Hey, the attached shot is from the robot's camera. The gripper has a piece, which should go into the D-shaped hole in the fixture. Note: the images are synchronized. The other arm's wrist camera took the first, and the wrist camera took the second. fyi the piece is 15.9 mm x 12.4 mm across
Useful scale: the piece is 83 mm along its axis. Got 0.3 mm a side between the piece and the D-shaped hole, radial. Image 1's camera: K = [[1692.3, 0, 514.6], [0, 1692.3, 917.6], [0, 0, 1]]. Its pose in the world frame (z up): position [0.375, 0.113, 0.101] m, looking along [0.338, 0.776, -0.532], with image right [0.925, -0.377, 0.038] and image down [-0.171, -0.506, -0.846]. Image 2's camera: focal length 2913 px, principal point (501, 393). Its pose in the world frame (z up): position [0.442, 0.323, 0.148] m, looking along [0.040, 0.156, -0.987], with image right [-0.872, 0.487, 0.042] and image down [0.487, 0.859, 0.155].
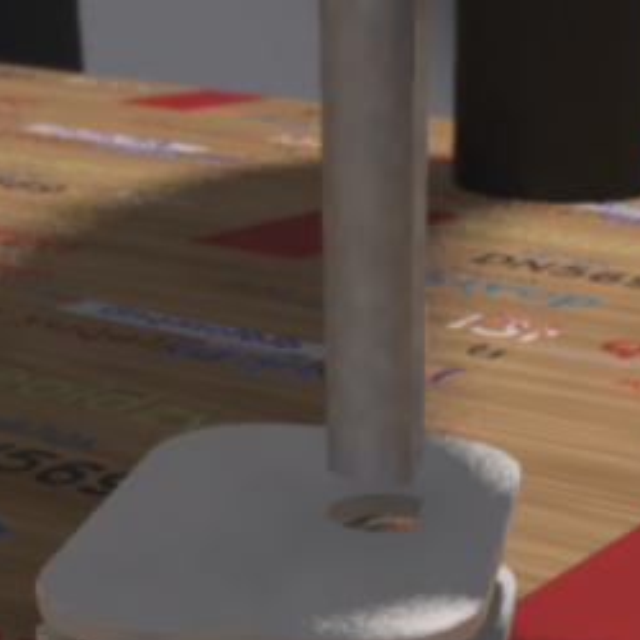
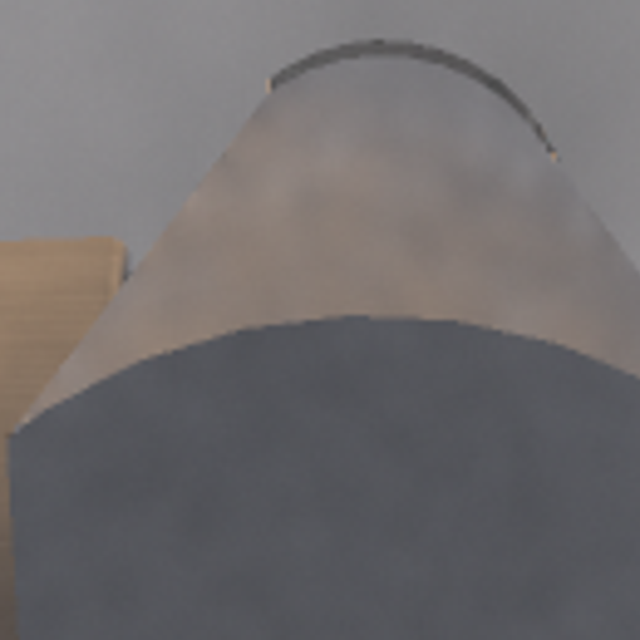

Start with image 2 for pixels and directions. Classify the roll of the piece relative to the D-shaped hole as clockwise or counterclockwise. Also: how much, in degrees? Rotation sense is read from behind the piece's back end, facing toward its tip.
0 deg

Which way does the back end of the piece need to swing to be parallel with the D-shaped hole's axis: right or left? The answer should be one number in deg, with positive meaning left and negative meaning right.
0

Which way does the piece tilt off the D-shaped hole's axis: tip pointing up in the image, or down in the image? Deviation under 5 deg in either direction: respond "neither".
neither
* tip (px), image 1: (384, 466)
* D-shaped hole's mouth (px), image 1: (384, 512)
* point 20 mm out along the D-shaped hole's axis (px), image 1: (384, 367)
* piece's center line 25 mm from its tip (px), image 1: (384, 277)
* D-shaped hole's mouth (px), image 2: (383, 228)
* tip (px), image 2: (382, 247)
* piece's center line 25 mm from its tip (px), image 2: (381, 328)
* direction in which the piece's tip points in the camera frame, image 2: [-0.04, -0.16, 0.99]
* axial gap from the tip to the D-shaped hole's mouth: 6.5 mm
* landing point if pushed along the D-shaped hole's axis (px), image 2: (382, 232)
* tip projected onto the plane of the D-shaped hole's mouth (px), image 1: (384, 512)
